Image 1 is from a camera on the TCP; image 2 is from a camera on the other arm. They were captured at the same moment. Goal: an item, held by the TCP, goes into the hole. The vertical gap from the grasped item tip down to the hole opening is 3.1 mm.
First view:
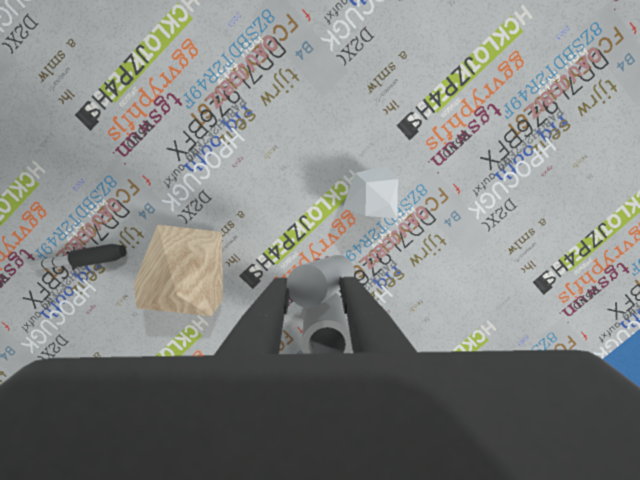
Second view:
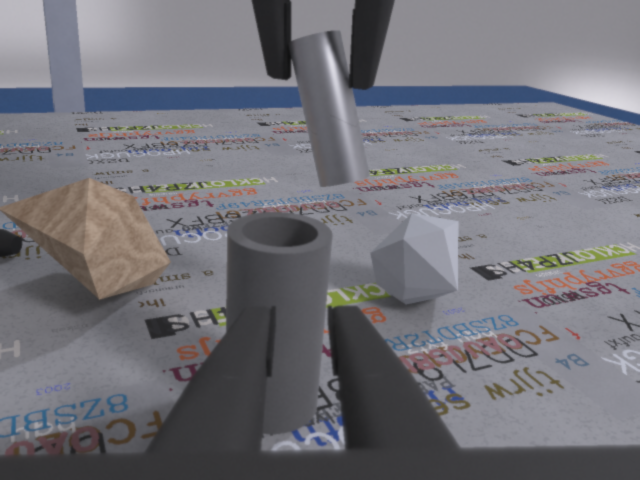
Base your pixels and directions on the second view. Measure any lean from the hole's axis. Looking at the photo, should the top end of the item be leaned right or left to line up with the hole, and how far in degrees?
Right, 17°
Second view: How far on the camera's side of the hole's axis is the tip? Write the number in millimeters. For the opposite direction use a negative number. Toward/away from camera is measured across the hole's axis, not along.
-39
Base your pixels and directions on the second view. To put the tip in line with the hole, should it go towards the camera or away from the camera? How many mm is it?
Towards, 39 mm
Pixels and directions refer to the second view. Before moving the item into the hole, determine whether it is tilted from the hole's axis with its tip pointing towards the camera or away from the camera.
Towards
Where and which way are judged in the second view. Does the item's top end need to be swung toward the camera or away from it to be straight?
The top end needs to be swung toward the camera.
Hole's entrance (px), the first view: (327, 344)
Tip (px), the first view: (338, 270)
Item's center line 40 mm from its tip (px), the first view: (312, 283)
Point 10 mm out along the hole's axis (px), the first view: (327, 354)
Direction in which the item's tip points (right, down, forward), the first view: [0.32, -0.03, 0.95]
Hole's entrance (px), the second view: (280, 231)
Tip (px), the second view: (344, 180)
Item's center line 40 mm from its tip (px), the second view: (318, 58)
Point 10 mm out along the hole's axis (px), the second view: (282, 196)
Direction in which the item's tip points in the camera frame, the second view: [0.22, 0.96, 0.19]
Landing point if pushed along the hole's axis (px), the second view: (344, 189)
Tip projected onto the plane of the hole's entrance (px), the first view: (338, 269)
